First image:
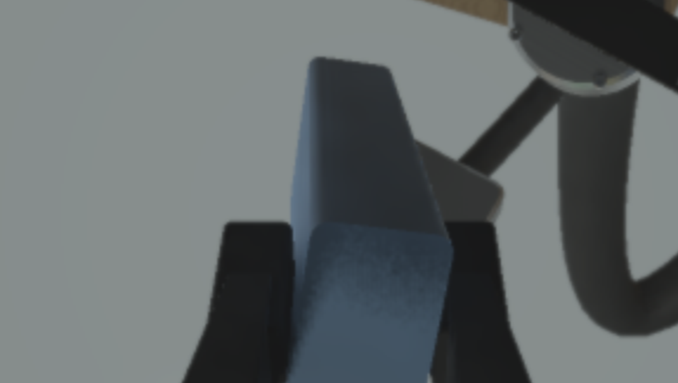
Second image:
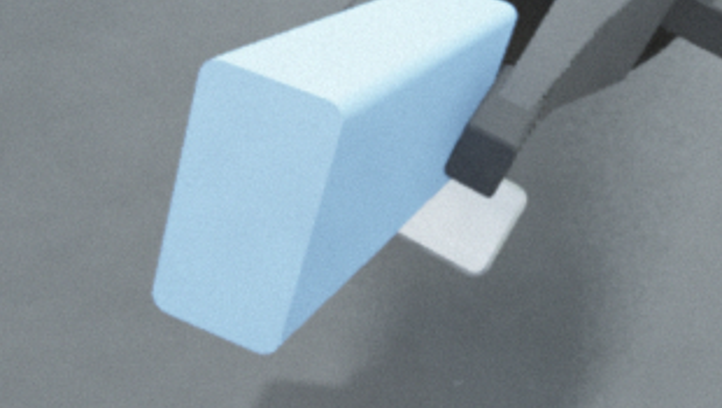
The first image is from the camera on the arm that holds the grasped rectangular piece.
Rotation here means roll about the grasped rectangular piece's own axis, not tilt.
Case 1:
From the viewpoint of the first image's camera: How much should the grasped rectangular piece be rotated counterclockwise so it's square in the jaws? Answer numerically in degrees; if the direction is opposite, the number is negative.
9
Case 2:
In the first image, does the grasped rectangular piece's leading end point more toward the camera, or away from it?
away
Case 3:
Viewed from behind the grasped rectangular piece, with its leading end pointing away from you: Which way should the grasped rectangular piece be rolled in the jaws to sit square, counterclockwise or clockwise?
counterclockwise
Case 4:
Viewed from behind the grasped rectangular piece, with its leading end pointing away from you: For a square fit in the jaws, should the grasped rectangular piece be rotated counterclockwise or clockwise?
counterclockwise
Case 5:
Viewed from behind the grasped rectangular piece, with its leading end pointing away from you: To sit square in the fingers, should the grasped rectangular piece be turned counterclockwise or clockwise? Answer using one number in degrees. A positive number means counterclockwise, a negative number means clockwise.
9
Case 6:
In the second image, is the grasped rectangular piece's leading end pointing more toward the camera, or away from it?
toward
